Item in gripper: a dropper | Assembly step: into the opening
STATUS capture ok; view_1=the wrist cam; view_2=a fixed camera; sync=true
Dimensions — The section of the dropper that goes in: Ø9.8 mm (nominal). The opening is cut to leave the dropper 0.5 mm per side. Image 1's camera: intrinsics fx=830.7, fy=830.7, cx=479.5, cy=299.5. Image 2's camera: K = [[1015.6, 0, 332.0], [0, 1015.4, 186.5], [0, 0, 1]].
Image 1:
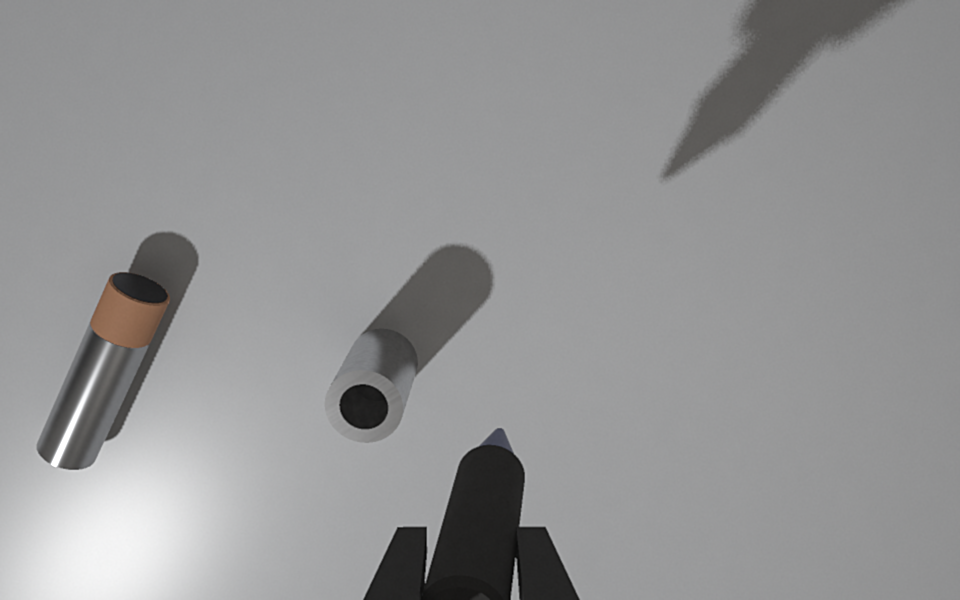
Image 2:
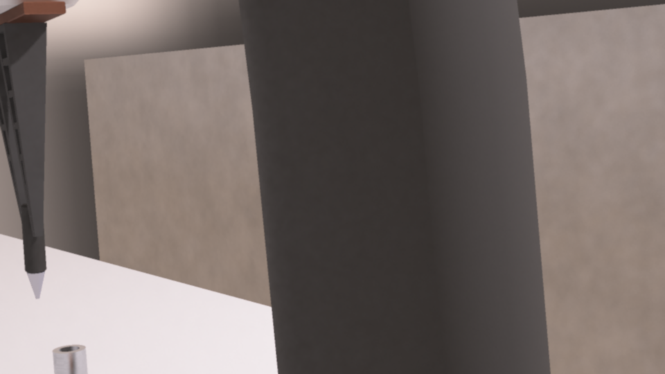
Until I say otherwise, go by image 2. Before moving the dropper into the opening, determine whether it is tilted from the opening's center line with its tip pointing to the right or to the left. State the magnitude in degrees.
left, 1.2°
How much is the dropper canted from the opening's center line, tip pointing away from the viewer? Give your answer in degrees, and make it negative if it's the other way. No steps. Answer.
3.7
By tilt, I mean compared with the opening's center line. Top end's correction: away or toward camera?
away
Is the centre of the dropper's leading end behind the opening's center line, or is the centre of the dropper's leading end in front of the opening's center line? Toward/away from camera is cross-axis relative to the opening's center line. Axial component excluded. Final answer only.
behind
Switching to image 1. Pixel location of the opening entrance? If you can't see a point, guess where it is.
(363,407)
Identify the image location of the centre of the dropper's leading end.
(499,432)
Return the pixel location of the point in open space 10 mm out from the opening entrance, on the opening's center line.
(355,427)
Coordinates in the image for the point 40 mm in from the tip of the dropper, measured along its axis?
(474,559)
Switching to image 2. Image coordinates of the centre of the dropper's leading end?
(37,298)
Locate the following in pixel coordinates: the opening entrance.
(69,349)
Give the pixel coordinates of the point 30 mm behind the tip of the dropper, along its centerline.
(34,245)
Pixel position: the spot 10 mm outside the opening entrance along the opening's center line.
(67,330)
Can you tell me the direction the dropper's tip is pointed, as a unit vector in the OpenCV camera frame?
[0.01, 0.99, 0.17]
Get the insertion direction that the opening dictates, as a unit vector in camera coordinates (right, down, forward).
[0.05, 0.99, 0.11]
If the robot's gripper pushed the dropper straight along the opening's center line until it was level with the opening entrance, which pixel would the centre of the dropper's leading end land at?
(41,340)
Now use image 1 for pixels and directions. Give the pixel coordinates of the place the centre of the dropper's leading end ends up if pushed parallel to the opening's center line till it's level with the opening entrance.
(502,383)
